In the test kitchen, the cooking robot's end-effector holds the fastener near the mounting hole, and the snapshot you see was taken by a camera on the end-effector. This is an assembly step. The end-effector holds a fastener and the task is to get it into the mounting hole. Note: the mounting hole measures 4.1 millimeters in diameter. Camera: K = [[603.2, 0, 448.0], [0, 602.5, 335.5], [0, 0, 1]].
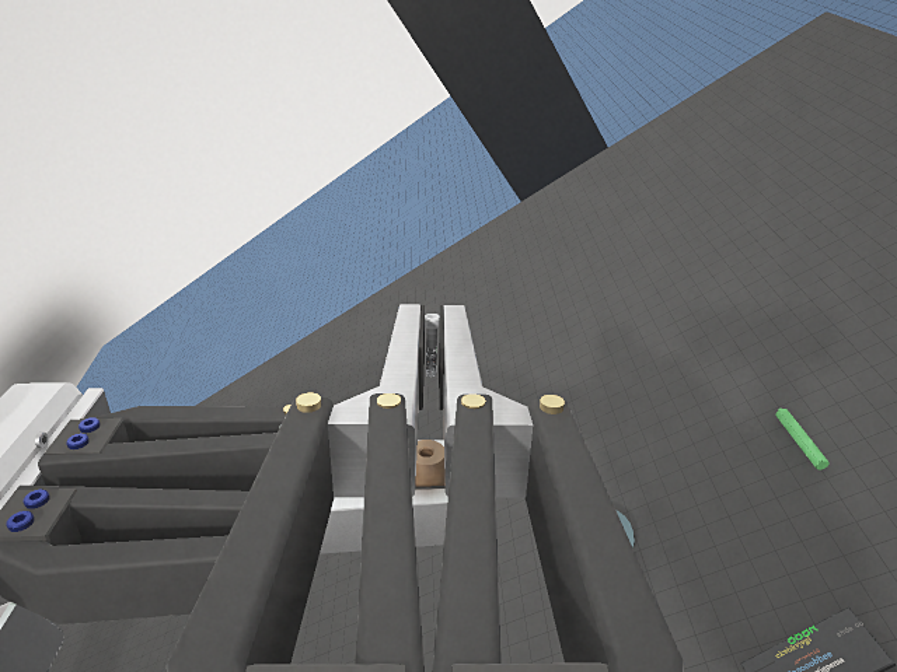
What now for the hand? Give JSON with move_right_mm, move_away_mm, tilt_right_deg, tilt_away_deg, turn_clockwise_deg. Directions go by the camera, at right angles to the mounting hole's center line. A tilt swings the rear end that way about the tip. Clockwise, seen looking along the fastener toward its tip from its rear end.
{"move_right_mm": -1.0, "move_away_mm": -0.5, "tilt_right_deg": 0, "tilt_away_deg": -3, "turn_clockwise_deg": 0}
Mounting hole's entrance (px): (426, 451)
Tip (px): (431, 374)
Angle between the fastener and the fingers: 90°
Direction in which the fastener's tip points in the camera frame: [-0.02, 0.90, 0.44]
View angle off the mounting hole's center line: 50°
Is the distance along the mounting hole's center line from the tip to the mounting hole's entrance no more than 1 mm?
No
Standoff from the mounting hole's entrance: 27.5 mm
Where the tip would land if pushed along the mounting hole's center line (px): (429, 450)
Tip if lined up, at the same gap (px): (427, 375)
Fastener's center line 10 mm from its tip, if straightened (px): (432, 343)
